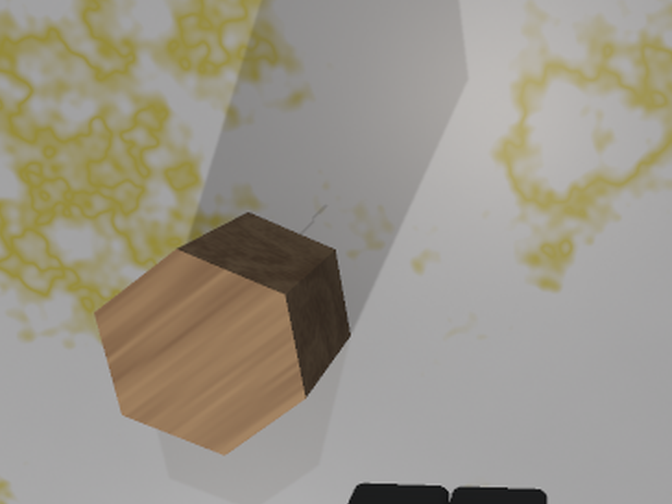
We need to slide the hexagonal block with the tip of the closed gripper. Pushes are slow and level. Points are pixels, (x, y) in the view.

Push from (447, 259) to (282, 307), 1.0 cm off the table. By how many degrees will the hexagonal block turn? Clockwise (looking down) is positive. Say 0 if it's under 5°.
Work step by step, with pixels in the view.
In the view, it goes mostly left.
The center of mass is at (237, 325). Projected to the push's height, it's at (251, 313).
The push's line passes through the center of mass.
Pushing left, through the center of mass, slides it with almost no turn.
Answer: 0
